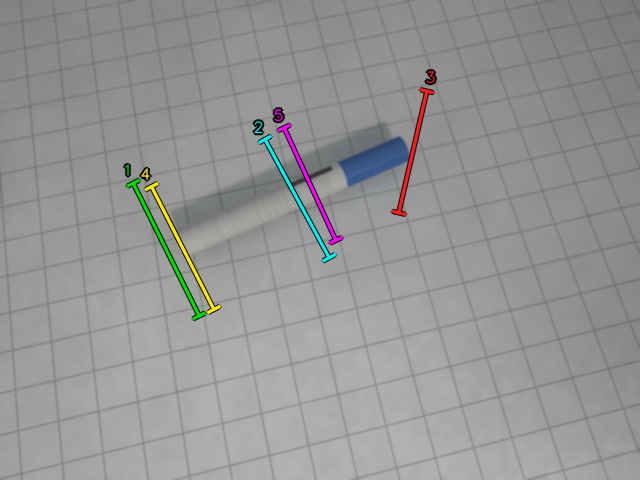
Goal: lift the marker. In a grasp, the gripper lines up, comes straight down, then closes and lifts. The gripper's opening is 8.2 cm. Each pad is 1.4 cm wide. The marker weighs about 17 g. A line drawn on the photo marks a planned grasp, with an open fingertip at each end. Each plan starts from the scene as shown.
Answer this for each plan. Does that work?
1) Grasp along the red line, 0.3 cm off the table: No.
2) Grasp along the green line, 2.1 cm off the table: No.
